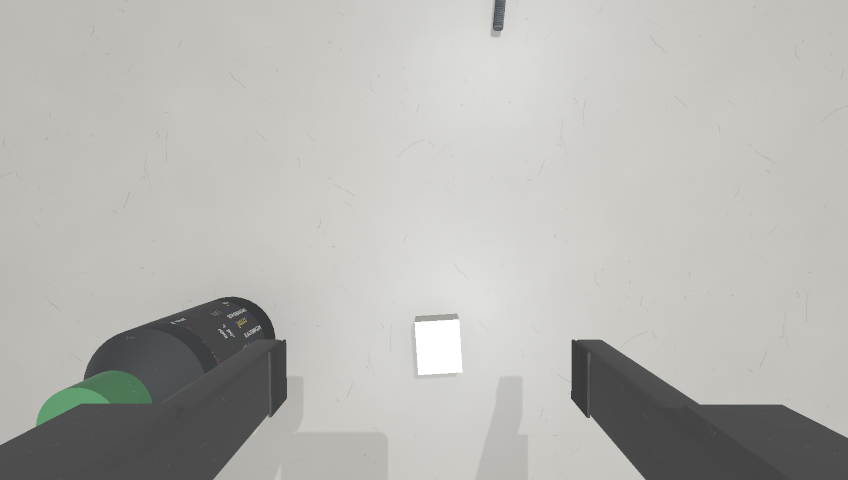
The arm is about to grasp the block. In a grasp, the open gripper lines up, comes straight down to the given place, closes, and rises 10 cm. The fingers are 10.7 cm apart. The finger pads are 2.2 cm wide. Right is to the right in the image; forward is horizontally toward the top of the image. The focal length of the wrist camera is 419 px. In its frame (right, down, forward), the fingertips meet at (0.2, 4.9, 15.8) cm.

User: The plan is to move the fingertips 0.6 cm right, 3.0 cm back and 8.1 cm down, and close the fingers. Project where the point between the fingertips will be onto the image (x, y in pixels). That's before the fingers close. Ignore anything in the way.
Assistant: (438, 371)

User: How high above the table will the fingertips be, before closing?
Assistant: 0.5 cm

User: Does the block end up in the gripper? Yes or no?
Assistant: Yes

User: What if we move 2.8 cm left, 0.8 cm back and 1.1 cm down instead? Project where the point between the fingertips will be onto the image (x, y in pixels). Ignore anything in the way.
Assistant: (358, 378)

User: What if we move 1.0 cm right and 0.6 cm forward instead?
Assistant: (456, 352)

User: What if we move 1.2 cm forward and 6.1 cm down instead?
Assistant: (428, 307)

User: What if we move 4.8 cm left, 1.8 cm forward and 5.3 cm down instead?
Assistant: (332, 297)
